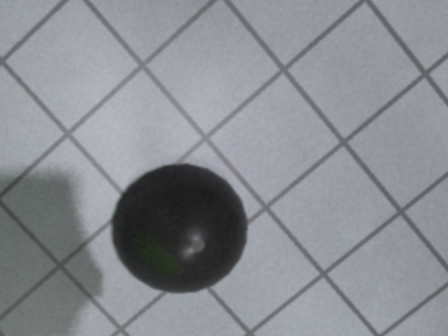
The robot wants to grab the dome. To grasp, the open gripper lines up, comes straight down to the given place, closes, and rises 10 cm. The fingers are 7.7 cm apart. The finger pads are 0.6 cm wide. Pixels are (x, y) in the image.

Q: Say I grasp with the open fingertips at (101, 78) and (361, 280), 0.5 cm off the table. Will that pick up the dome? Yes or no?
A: No
